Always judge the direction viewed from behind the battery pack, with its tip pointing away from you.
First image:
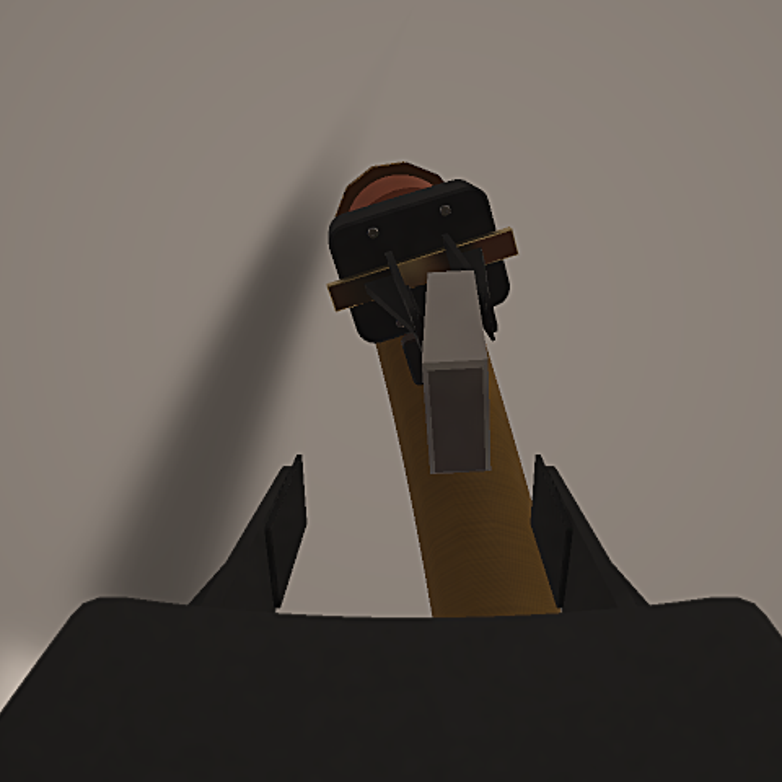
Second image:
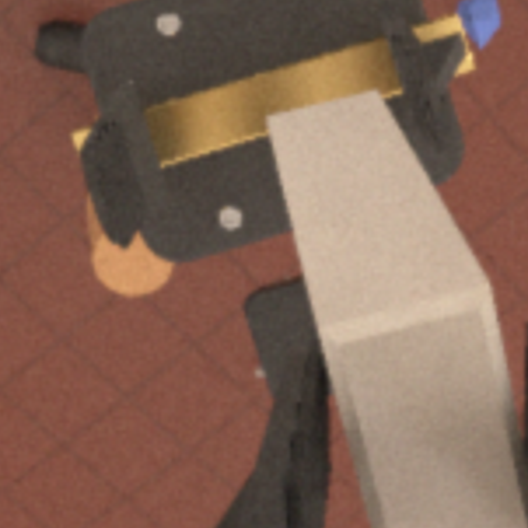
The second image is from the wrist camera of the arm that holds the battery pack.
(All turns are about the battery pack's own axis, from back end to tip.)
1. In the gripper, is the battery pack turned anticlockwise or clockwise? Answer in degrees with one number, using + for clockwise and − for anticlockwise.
-12

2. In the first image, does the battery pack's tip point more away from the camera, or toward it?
toward
